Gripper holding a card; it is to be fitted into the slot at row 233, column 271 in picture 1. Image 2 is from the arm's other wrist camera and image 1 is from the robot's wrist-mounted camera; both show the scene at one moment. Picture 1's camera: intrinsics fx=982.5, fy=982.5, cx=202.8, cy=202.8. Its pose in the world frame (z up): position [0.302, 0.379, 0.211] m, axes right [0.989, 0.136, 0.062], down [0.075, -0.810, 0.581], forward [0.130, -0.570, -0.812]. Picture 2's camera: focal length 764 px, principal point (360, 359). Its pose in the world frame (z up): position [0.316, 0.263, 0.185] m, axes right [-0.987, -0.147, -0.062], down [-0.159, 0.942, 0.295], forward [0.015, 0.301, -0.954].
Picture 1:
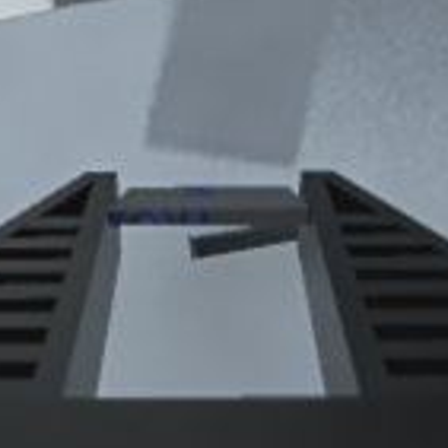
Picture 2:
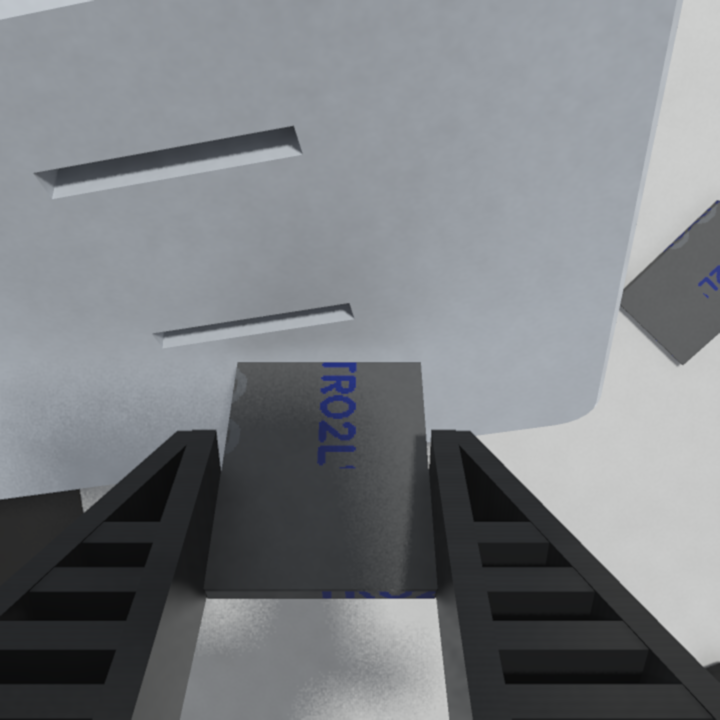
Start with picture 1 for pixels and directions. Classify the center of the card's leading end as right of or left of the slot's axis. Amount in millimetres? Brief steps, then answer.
Leading end at (208, 193), slot at (271, 233)
Gap along the axis ≈ 2.9 mm
Pushed straight in, it lands at (210, 195)
Its miss has a component of 61.0 px left
Scale that way ≈ 6.5 px/mm
Offset = 61.0 / 6.5 = 9.4 mm
So: 9.4 mm left

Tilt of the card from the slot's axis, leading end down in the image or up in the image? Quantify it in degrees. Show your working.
Leading end at (208, 193)
30 mm back along its center line: (209, 215)
If it were straight, that would be at (192, 167)
The difference has a component of 47.0 px down in the image
At about 8.21 px/mm, that's 47.0 / 8.21 = 5.7 mm
Its rear end leans asin(5.7 / 30) = 11° that way, so its leading end points up in the image
So: 11° up

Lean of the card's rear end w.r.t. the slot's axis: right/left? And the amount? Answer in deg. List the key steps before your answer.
Leading end at (208, 193)
30 mm back along its center line: (209, 215)
If it were straight, that would be at (192, 167)
The difference has a component of 16.5 px right
At about 8.23 px/mm, that's 16.5 / 8.23 = 2.0 mm
Its rear end leans asin(2.0 / 30) = 4° that way, so its leading end points left
So: 4° right

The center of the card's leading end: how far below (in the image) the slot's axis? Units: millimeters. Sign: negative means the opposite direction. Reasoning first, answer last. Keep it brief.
Leading end at (208, 193), slot at (271, 233)
Gap along the axis ≈ 2.9 mm
Pushed straight in, it lands at (210, 195)
Its miss has a component of 38.9 px up in the image
Scale that way ≈ 6.48 px/mm
Offset = 38.9 / 6.48 = 6.0 mm
So: -6.0

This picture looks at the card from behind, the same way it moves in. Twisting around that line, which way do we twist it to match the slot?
Counterclockwise.

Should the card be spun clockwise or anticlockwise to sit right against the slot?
anticlockwise
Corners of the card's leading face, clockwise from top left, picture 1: (129, 187), (288, 185), (288, 199), (129, 200)
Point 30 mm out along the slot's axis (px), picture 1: (270, 218)
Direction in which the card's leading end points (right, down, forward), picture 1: [0.00, -0.10, 1.00]
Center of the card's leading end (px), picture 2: (329, 366)
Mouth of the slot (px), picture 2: (253, 326)
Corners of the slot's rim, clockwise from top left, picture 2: (151, 333), (349, 302), (354, 319), (162, 348)
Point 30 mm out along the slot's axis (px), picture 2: (251, 559)
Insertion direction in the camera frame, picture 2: [-0.07, -0.85, 0.53]
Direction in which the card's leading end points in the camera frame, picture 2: [0.00, -0.73, 0.68]
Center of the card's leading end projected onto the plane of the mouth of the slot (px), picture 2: (328, 348)

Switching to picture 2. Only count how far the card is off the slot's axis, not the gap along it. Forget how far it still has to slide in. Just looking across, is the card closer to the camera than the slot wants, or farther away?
farther away

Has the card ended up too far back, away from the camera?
Yes

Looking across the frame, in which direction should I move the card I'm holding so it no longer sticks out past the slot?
To the left.

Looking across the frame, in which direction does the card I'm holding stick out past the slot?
To the right.
